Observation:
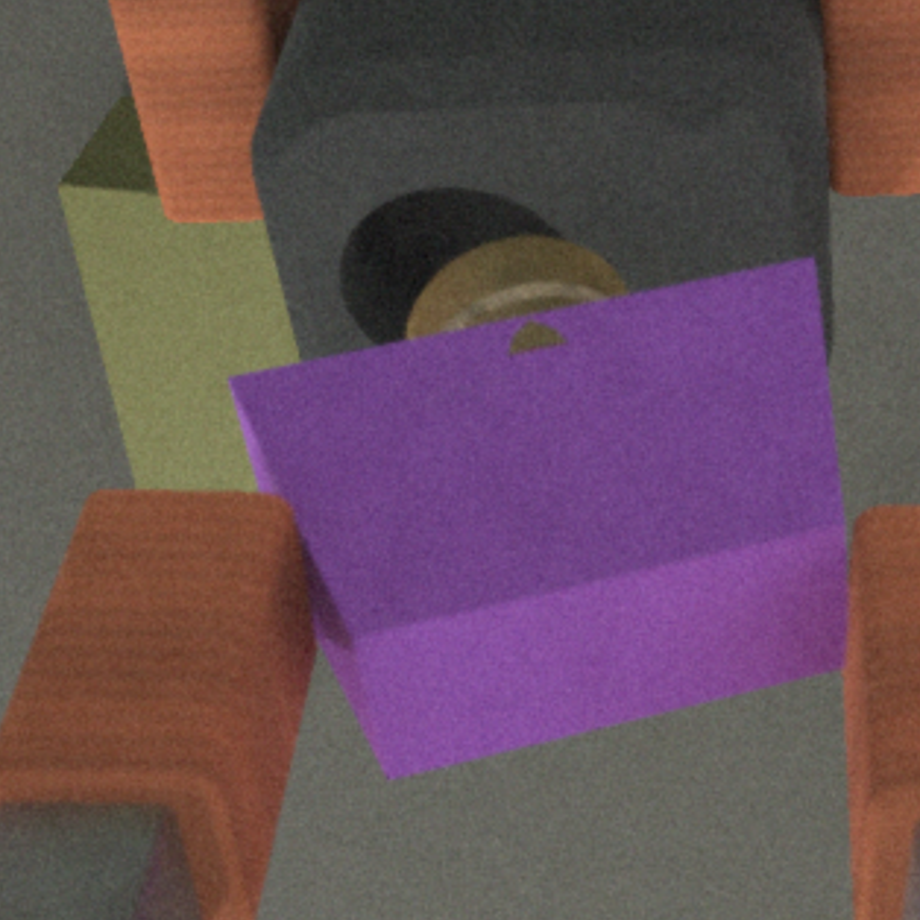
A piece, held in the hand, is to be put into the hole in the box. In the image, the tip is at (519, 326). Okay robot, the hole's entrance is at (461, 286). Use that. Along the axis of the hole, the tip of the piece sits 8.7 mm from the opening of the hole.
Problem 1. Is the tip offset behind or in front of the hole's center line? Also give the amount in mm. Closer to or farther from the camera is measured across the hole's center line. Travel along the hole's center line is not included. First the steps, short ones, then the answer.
Tip at (519, 326), hole at (461, 286)
Gap along the axis ≈ 8.7 mm
Pushed straight in, it lands at (531, 244)
Its miss has a component of 53.1 px toward the viewer
Scale that way ≈ 11.57 px/mm
Offset = 53.1 / 11.57 = 4.6 mm
Answer: in front, 4.6 mm
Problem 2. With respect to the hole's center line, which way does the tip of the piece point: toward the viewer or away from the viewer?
away
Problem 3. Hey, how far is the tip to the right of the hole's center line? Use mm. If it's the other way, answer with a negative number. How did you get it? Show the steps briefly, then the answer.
Tip at (519, 326), hole at (461, 286)
Gap along the axis ≈ 8.7 mm
Pushed straight in, it lands at (531, 244)
Its miss has a component of 62.4 px to the right
Scale that way ≈ 14.93 px/mm
Offset = 62.4 / 14.93 = 4.2 mm
Answer: +4.2
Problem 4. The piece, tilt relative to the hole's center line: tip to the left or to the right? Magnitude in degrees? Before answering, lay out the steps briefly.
Tip at (519, 326)
20 mm back along its center line: (580, 536)
If it were straight, that would be at (485, 557)
The difference has a component of 90.0 px to the right
At about 18.07 px/mm, that's 90.0 / 18.07 = 5.0 mm
Its back end leans asin(5.0 / 20) = 14° that way, so its tip points to the left
Answer: left, 14 degrees
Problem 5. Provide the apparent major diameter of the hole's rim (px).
244 px
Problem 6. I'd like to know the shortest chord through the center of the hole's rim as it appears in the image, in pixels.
186 px
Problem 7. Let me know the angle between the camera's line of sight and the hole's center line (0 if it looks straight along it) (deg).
39 degrees
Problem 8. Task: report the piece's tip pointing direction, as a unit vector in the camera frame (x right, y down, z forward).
[-0.26, -0.57, 0.78]
